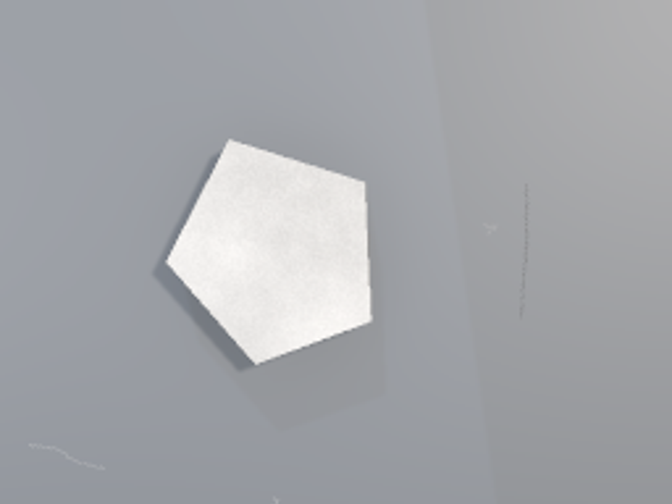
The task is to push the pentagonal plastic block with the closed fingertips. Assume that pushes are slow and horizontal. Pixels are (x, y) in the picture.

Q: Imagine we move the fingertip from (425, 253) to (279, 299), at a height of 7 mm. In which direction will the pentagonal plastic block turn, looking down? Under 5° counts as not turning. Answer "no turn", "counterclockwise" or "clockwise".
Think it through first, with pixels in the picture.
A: In the picture, it goes mostly left.
The center of mass is at (280, 255).
The push's line passes below the center of mass.
Pushing left, below the center of mass, turns it clockwise.
Answer: clockwise
